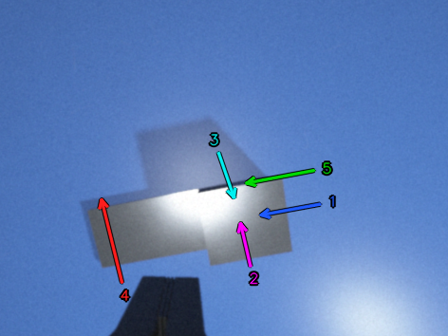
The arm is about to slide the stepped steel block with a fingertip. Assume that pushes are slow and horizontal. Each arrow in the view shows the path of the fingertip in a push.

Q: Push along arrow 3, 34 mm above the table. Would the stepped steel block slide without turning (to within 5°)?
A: No
